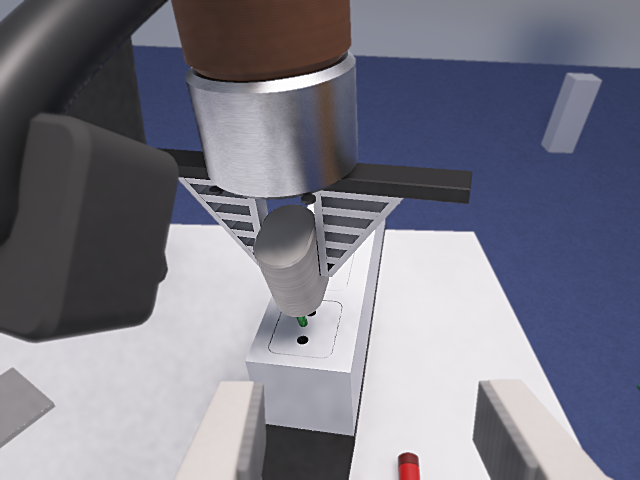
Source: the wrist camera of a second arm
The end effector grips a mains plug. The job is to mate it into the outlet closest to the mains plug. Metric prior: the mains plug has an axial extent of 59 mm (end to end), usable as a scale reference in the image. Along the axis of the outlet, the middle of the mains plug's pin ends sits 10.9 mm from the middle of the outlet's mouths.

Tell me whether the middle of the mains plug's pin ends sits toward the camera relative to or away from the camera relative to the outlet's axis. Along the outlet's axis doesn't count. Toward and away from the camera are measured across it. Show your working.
Leading end at (309, 306), outlet at (306, 325)
Gap along the axis ≈ 10.9 mm
Pushed straight in, it lands at (311, 322)
Its miss has a component of 3.2 px away from the camera
Scale that way ≈ 1.43 px/mm
Offset = 3.2 / 1.43 = 2.2 mm
So: away

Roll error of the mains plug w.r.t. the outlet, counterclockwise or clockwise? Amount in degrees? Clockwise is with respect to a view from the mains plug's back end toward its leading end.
7° clockwise

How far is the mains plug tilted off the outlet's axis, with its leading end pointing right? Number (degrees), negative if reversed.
6

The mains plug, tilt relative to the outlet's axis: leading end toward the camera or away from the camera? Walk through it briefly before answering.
If it were straight, the mains plug would be seen about 47° from end-on
It's seen about 30° from end-on
Its back end leans 47 - 30 = 17° toward the camera, so its leading end points away from the camera
So: away

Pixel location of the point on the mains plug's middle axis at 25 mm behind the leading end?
(300, 279)

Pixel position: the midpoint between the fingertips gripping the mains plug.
(297, 266)

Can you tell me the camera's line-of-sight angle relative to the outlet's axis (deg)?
45

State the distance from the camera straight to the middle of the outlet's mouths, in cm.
23.7 cm

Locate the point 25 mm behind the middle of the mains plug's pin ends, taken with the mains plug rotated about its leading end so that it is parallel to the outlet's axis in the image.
(304, 266)
